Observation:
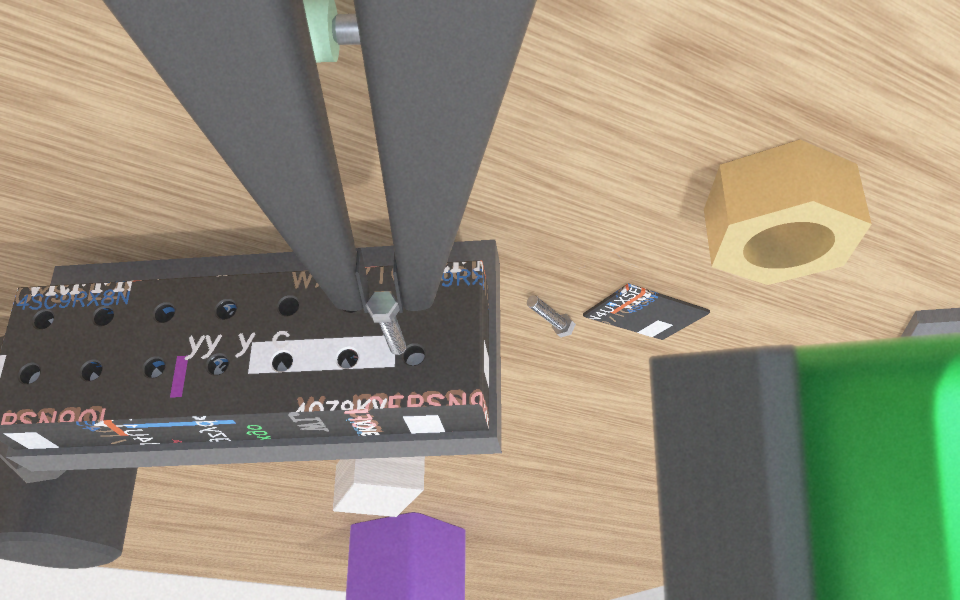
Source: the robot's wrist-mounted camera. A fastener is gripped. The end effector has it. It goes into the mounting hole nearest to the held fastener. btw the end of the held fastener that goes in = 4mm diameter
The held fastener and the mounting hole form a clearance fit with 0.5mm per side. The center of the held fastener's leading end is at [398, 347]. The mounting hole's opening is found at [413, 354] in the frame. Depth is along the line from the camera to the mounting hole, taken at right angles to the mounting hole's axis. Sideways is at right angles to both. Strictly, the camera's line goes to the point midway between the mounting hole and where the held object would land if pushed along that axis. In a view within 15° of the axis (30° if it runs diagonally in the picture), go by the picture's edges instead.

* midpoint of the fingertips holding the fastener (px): [384, 301]
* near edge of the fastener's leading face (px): [401, 354]
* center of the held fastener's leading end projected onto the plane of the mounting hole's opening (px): [399, 350]
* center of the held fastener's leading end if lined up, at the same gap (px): [412, 351]

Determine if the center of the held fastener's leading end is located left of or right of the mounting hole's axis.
left

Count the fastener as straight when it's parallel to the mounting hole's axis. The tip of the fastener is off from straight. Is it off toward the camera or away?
toward

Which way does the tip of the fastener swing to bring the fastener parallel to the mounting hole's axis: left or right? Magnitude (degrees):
right, 2 degrees

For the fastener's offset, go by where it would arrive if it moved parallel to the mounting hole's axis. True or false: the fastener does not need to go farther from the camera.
True

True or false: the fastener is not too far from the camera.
False
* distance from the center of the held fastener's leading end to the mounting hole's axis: 4 mm
